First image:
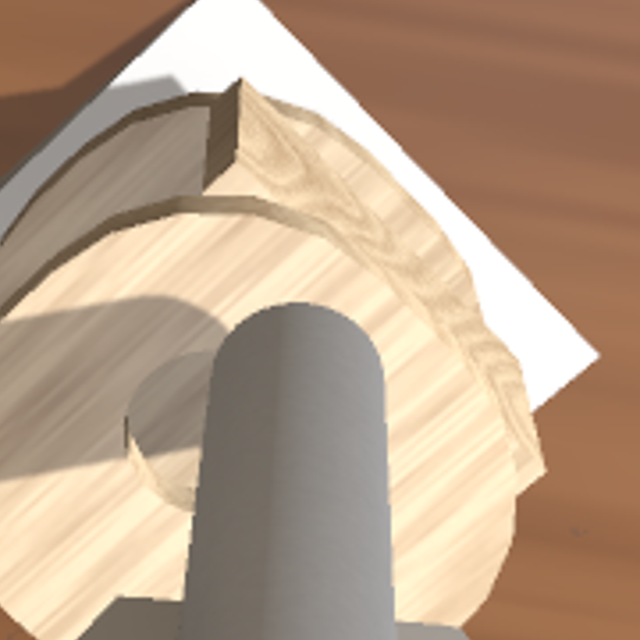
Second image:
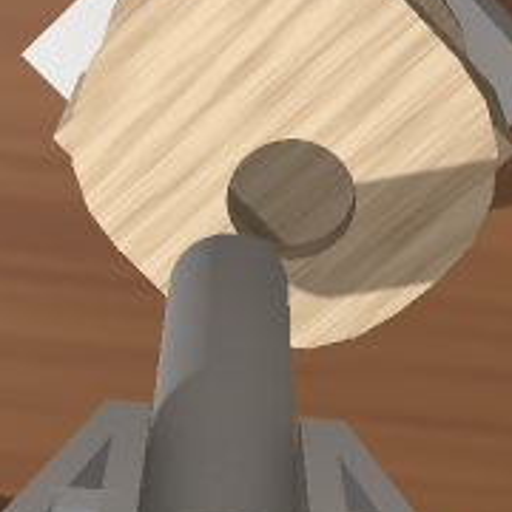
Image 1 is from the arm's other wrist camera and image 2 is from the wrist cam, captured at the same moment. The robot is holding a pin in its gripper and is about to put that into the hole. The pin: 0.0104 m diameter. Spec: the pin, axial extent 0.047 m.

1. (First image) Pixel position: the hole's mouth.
(213, 434)

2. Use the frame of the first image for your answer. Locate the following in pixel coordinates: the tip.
(297, 379)

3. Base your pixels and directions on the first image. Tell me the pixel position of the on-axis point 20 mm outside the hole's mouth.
(204, 581)

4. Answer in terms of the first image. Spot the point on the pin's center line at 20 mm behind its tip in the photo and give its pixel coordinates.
(291, 526)

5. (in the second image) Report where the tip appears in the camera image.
(228, 285)

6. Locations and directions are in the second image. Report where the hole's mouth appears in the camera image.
(291, 200)

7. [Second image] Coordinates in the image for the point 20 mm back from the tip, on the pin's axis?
(224, 390)

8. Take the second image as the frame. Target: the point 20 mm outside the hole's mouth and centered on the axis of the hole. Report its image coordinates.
(289, 291)

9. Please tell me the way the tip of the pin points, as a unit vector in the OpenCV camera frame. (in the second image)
[0.05, -0.45, 0.89]

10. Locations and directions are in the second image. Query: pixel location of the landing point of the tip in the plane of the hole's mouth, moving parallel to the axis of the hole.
(231, 261)

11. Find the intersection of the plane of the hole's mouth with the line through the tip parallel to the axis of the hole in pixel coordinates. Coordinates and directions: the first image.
(297, 346)

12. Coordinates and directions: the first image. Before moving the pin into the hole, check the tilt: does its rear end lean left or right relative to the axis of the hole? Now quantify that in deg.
left, 1 degree

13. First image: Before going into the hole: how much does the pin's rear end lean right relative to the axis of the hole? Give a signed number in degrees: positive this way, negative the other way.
-1

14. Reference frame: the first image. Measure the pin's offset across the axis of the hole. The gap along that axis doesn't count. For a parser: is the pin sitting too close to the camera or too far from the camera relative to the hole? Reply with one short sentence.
It is too close to the camera.

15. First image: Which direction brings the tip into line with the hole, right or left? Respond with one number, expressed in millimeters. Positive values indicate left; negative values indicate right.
+5.1

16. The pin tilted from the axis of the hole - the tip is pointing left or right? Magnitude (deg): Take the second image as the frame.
left, 1 degree

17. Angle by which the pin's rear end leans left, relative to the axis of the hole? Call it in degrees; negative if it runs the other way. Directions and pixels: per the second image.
-1

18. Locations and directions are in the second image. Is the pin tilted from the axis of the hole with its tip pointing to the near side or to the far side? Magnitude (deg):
0 degrees
